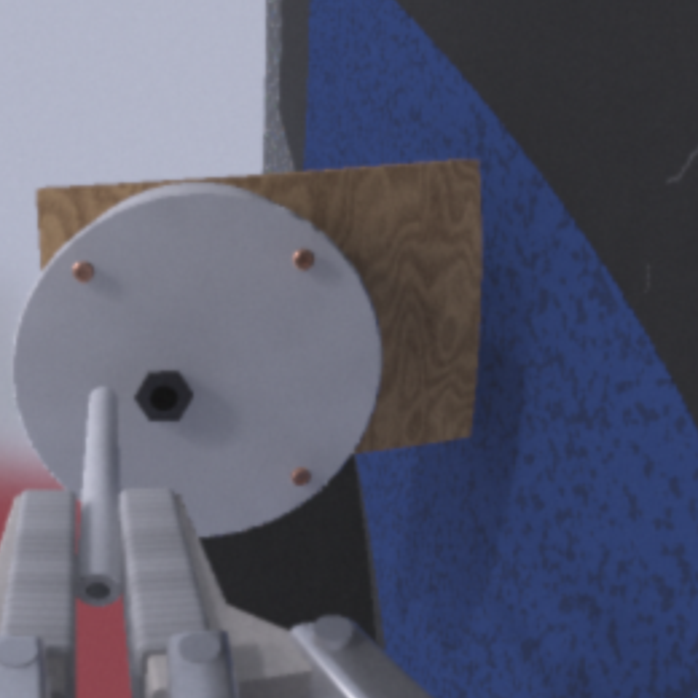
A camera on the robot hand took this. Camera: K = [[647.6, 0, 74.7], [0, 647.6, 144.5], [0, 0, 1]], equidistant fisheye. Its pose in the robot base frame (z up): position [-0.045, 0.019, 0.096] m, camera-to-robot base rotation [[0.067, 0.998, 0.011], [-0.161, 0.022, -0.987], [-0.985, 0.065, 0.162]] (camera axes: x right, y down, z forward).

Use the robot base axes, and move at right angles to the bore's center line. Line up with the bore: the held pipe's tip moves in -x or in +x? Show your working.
Move right ≈ 13.8 mm, along [0.23, 0.01, -0.97]
Move away from the camera ≈ -0.4 mm, along [0.97, 0.04, 0.23]
x: 13.8 × 0.23 + -0.4 × 0.97 = 2.8 mm
Final answer: +x
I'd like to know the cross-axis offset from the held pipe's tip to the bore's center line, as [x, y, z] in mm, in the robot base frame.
[2.8, 0.1, -13.5]
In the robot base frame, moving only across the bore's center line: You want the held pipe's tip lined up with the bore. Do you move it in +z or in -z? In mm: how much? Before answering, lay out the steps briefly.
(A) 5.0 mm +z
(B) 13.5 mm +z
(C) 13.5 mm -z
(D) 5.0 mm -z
Move right ≈ 13.8 mm, along [0.23, 0.01, -0.97]
Move away from the camera ≈ -0.4 mm, along [0.97, 0.04, 0.23]
z: 13.8 × -0.97 + -0.4 × 0.23 = -13.5 mm
Final answer: C
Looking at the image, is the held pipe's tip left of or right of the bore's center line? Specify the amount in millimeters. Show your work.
Tip at x=103, y=399, bore at x=163, y=398
Gap along the axis ≈ 7.0 mm
Pushed straight in, it lands at x=107, y=389
Its miss has a component of 57.5 px left
Scale that way ≈ 4.18 px/mm
Offset = 57.5 / 4.18 = 13.8 mm
Final answer: left, 13.8 mm
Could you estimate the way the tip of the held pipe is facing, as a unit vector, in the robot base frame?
[0.00, -0.99, 0.11]
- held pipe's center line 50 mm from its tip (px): x=100, y=519
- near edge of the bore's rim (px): x=166, y=385
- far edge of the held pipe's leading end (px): x=100, y=411
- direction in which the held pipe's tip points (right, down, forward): [0.05, -0.02, 1.00]
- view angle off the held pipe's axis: 23 degrees
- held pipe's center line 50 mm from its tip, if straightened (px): x=64, y=509
